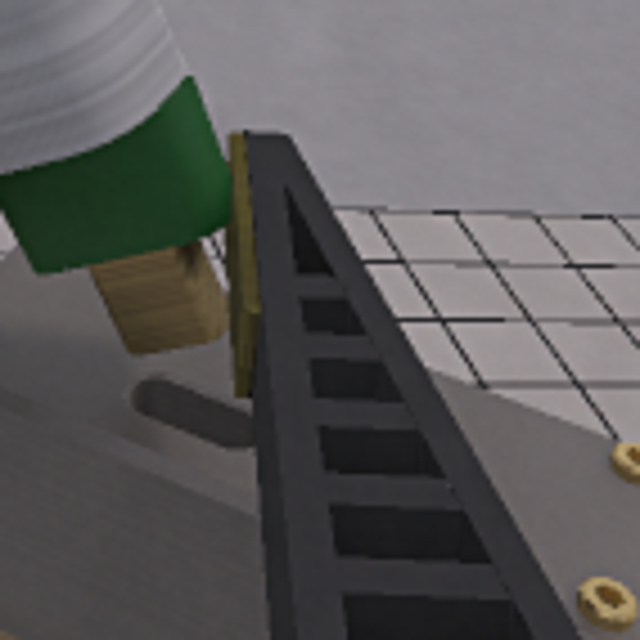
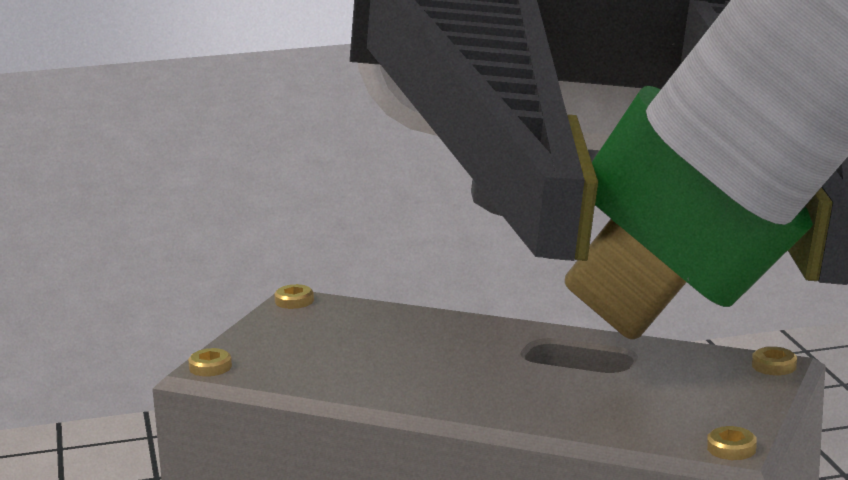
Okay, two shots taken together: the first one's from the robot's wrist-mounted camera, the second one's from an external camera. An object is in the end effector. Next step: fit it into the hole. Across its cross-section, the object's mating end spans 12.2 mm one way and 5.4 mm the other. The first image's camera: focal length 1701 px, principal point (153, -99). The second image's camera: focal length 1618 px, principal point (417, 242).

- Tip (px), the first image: (181, 336)
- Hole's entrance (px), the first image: (195, 409)
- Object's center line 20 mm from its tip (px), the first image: (103, 167)
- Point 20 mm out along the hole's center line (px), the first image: (233, 246)
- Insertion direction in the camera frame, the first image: [-0.18, 0.92, 0.35]
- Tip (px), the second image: (602, 306)
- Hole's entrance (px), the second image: (578, 355)
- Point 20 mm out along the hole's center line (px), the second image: (578, 208)
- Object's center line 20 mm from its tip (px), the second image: (697, 191)
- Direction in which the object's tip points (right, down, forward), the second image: [-0.53, 0.72, 0.46]
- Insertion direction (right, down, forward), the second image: [0.03, 0.94, 0.34]
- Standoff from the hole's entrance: 7 mm
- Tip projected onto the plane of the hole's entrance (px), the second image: (601, 360)
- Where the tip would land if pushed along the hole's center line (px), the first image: (168, 394)
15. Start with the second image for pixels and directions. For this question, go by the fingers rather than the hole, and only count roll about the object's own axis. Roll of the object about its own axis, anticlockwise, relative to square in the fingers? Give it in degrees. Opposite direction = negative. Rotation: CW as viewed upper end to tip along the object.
-26
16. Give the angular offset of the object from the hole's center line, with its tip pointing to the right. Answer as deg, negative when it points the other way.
-35
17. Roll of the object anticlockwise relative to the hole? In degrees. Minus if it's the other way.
-2
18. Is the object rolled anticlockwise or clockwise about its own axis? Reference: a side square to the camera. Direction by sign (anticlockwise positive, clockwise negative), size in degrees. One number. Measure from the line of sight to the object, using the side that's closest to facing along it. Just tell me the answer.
-2
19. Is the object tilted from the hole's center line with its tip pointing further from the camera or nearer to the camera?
Further
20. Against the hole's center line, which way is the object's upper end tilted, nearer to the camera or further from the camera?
Nearer
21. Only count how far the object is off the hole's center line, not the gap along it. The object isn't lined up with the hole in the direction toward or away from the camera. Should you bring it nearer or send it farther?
Farther
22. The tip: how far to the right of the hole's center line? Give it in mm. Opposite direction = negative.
3
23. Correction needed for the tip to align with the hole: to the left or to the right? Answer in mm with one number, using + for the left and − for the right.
3
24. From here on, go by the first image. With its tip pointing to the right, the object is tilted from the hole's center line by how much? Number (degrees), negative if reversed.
35
